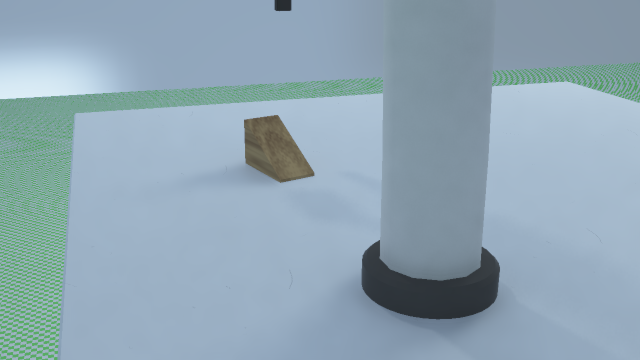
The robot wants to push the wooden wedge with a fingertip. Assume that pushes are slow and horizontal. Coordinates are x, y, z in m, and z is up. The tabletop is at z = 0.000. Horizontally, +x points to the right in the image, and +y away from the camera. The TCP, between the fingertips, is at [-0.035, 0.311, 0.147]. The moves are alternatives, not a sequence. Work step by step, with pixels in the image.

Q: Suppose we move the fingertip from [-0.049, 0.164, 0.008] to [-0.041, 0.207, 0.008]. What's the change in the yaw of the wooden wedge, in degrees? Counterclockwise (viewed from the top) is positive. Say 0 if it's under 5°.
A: Center of mass: [273, 151]
Path: [261, 179] to [273, 165]
Looking along the push, its line passes 0.004 m right of the center of mass.
The fingertip meets that side 47° from head-on, so it slides along it, and the force ends up right of the center of mass.
That turns it counterclockwise.
Answer: 24

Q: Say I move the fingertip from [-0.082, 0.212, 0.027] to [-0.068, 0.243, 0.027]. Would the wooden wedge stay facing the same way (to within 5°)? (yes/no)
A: Center of mass: [273, 151]
Path: [231, 145] to [248, 136]
Looking along the push, its line passes 0.030 m left of the center of mass.
Pushing on the left turns it clockwise.
Answer: no

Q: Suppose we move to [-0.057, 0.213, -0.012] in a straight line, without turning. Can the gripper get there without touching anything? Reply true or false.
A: Path of the gripper's tip: [283, 10] to [258, 183]
Height above the table: 0.147 m to -0.012 m
After 0.119 m, a finger hits the wooden wedge at [272, 116].
Answer: false

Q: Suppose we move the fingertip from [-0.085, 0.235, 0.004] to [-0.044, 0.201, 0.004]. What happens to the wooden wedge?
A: Center of mass: [273, 151]
Path: [231, 160] to [270, 171]
Looking along the push, its line passes 0.023 m right of the center of mass.
Pushing on the right turns it counterclockwise.
Answer: It slides, and turns counterclockwise by about 10° (seen from above).

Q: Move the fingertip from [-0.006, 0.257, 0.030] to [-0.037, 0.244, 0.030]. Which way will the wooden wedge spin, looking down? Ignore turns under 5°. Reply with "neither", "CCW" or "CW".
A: Center of mass: [273, 151]
Path: [309, 130] to [279, 133]
Looking along the push, its line passes 0.012 m right of the center of mass.
Pushing on the right turns it counterclockwise.
Answer: CCW

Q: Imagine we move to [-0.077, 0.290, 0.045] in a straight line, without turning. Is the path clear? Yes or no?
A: Path of the gripper's tip: [283, 10] to [243, 109]
Height above the table: 0.147 m to 0.045 m
Nothing is in the way.
Answer: Yes
